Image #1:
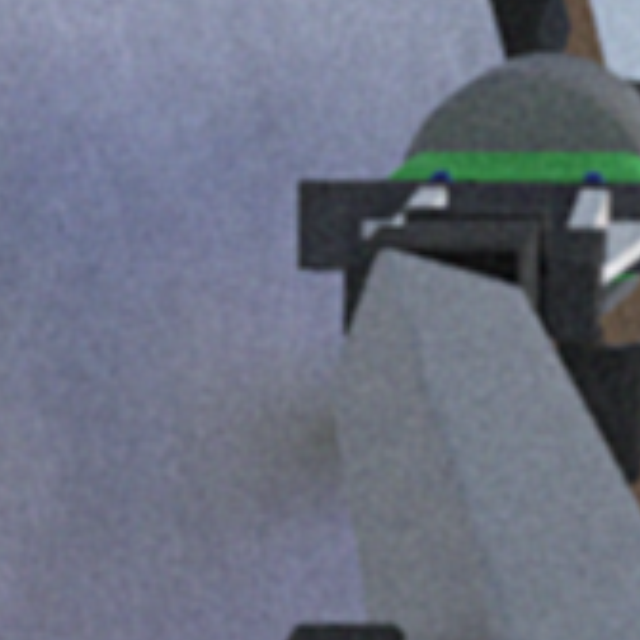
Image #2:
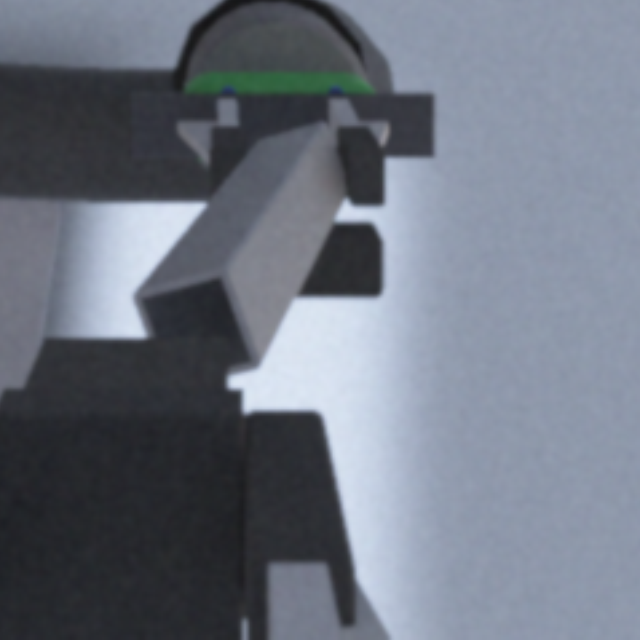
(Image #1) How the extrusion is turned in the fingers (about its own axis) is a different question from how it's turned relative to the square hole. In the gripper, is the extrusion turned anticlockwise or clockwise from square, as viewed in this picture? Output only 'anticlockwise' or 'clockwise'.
clockwise
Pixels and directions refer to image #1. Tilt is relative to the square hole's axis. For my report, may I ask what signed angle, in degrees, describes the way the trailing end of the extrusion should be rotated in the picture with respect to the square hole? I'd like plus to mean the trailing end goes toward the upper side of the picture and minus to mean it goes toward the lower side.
+6°
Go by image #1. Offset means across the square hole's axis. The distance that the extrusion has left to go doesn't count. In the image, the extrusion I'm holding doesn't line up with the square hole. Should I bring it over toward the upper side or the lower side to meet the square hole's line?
lower
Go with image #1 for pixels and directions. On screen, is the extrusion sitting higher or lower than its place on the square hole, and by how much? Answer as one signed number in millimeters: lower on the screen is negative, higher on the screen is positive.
+11.5 mm
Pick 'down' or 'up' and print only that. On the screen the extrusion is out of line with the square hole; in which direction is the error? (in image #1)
up
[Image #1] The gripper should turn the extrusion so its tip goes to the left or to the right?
So the tip goes to the right.
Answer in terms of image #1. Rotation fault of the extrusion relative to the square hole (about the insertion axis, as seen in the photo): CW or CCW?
CW
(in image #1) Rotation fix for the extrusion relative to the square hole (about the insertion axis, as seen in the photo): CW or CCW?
CCW
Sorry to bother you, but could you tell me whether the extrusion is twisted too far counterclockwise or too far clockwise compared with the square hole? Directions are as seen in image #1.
Clockwise
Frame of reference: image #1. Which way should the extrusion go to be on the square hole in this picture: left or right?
left
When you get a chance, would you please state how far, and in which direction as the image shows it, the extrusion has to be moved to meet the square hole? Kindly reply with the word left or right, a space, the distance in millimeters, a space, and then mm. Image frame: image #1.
left 6.3 mm
